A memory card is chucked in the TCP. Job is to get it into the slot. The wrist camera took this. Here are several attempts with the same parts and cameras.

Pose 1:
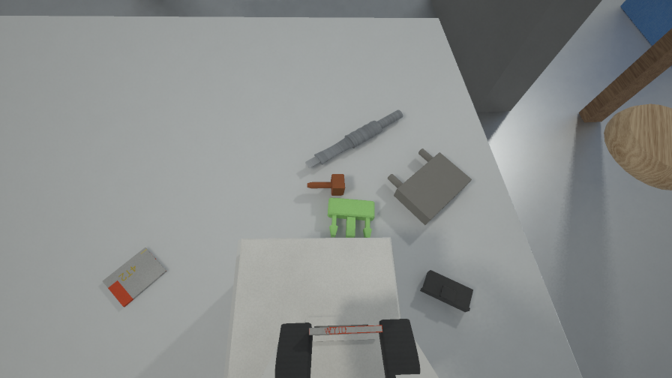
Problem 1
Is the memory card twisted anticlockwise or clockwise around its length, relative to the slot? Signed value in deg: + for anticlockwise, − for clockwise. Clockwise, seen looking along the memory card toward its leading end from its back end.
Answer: 0
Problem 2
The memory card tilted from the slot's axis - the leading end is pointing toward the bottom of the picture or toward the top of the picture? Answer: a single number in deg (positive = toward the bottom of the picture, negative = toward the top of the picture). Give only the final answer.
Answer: -3
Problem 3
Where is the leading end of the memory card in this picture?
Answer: (345, 331)
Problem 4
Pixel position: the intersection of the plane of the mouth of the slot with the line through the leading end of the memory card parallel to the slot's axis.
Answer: (342, 333)
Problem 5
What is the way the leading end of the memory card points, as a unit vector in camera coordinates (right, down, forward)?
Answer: [0.03, 0.41, 0.91]

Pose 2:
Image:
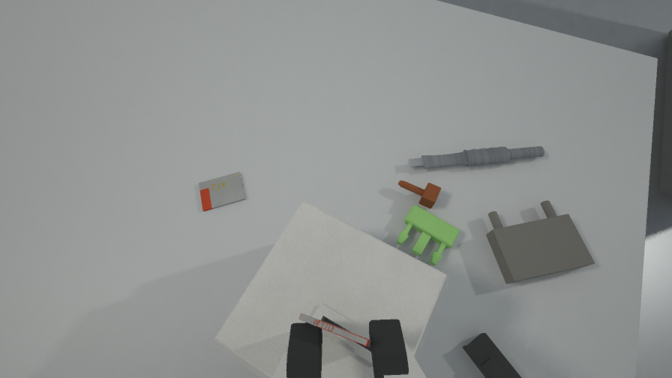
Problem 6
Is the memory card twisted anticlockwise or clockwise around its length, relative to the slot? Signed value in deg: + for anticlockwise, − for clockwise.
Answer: 9
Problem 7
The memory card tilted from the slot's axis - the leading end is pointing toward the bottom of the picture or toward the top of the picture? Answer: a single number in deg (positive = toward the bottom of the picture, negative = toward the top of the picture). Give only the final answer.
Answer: 1
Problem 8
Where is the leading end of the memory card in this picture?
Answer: (347, 333)
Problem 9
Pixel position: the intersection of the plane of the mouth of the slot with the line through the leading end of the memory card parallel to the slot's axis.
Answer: (346, 333)
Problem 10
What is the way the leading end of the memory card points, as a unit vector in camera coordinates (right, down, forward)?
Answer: [0.18, 0.44, 0.88]

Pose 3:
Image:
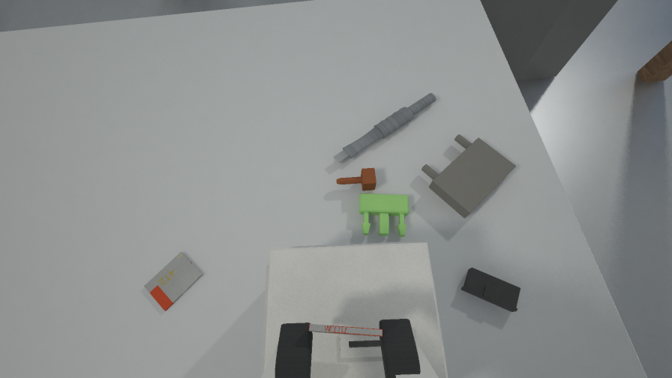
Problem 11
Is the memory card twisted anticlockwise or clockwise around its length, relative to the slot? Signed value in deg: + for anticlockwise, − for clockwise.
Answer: -6
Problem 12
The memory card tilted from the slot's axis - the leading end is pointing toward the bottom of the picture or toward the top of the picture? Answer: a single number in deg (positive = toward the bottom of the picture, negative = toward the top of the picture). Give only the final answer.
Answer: 0
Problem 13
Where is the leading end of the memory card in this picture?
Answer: (345, 331)
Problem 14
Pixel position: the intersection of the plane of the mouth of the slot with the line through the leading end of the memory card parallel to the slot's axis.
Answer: (345, 331)
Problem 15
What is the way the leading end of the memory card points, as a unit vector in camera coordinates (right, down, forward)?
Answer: [0.03, 0.41, 0.91]

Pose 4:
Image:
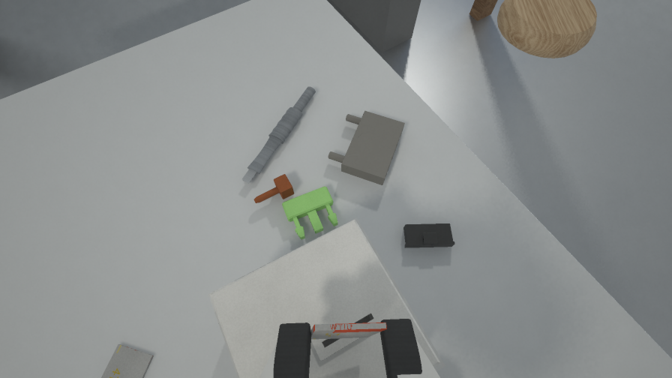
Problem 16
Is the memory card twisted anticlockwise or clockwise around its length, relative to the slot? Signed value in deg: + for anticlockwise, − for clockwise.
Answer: -26
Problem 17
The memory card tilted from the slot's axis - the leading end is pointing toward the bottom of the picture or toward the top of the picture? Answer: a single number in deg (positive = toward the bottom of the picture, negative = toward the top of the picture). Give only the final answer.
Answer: 4
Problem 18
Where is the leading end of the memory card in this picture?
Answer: (338, 335)
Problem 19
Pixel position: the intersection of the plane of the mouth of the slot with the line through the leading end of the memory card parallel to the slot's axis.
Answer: (338, 336)
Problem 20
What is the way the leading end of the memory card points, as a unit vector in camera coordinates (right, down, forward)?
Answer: [-0.12, 0.48, 0.87]

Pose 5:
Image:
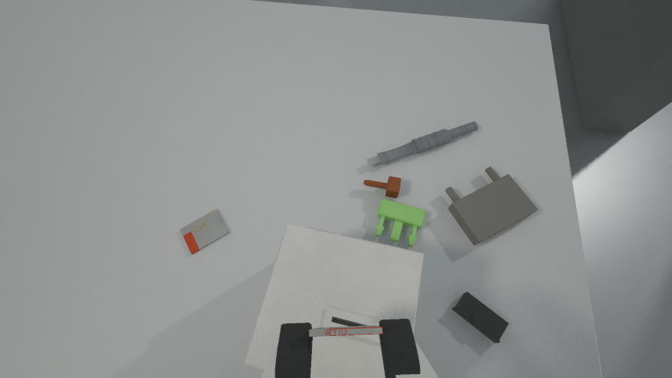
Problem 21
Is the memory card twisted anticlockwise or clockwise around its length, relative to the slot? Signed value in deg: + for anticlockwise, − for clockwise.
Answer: 16
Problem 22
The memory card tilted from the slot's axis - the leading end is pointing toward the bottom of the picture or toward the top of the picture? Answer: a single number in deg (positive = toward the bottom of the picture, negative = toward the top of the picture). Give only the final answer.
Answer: -3
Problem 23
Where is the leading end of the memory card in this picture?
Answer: (345, 329)
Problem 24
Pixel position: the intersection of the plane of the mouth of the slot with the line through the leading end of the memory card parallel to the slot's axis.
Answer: (345, 330)
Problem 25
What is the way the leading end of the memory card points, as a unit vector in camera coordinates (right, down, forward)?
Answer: [0.02, 0.37, 0.93]

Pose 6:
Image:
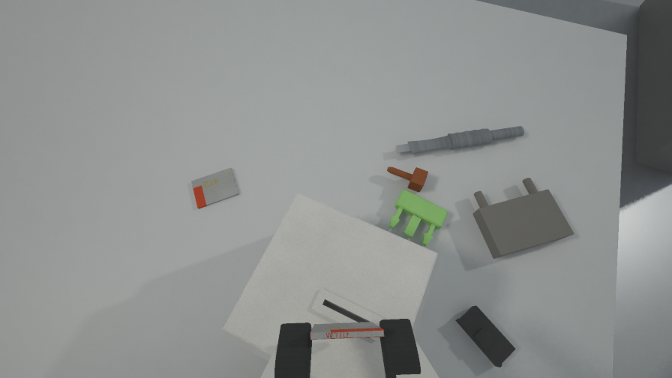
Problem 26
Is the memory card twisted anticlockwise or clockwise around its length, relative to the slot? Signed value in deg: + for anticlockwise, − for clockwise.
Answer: 27
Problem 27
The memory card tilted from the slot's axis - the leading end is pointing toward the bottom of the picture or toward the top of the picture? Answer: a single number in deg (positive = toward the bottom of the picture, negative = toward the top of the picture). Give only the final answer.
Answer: -5
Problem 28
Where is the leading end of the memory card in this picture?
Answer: (343, 325)
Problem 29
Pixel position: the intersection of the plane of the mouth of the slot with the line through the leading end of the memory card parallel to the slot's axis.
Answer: (343, 325)
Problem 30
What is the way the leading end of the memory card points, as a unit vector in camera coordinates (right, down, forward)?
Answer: [-0.02, 0.30, 0.95]

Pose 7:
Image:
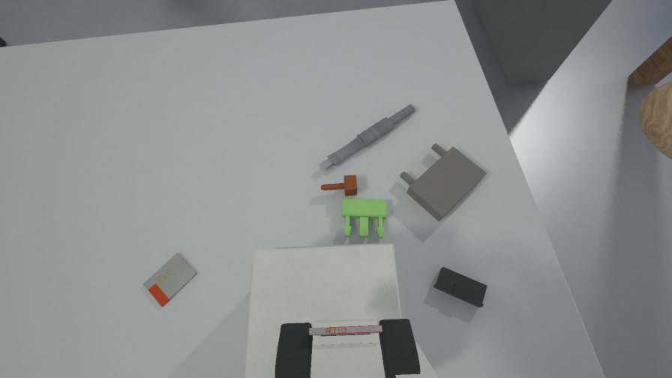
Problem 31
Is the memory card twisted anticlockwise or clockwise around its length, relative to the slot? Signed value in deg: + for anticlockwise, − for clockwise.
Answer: 0
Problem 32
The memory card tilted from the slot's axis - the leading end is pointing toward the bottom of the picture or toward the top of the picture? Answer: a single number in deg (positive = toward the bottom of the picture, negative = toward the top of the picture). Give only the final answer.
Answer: 0
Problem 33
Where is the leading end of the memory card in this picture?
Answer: (345, 331)
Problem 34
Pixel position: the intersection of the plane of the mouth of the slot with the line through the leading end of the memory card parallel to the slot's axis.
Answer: (345, 332)
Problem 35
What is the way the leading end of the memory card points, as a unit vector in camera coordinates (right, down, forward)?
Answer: [0.03, 0.41, 0.91]

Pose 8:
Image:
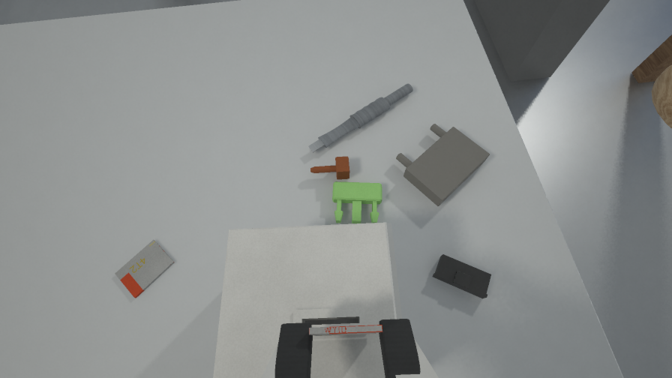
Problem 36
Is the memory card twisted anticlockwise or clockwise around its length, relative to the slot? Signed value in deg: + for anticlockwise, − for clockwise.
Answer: 0
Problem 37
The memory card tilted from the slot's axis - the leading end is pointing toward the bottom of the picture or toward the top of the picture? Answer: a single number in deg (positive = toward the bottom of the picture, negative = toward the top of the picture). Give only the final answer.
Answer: 0
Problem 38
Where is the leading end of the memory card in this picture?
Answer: (345, 332)
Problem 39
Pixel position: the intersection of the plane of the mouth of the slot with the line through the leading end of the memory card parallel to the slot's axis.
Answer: (345, 332)
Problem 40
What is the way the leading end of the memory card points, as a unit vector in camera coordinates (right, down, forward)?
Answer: [0.03, 0.42, 0.91]
